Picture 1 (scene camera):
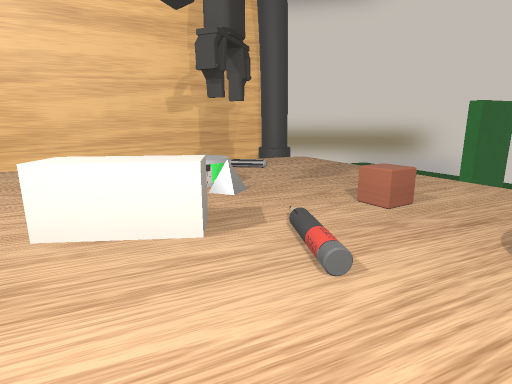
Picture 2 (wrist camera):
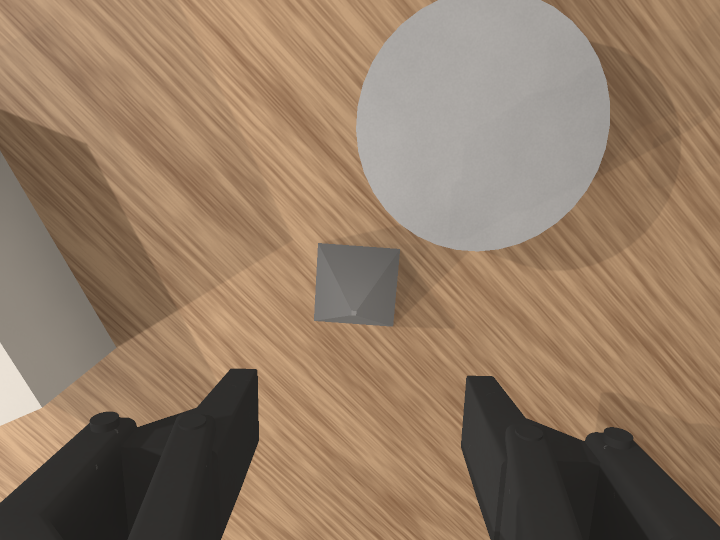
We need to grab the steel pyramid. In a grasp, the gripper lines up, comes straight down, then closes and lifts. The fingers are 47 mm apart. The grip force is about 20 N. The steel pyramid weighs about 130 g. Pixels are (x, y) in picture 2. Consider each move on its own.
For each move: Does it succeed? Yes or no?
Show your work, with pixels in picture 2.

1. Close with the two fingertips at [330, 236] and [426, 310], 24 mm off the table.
Way in: clear.
The fingers overlap it by 6 mm from their tips.
They meet a corner or a slope.
That's too steep for friction to hold.
Answer: No

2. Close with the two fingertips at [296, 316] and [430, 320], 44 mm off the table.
Way in: clear.
Between the pads: nothing. They close 7 mm short of it.
Answer: No
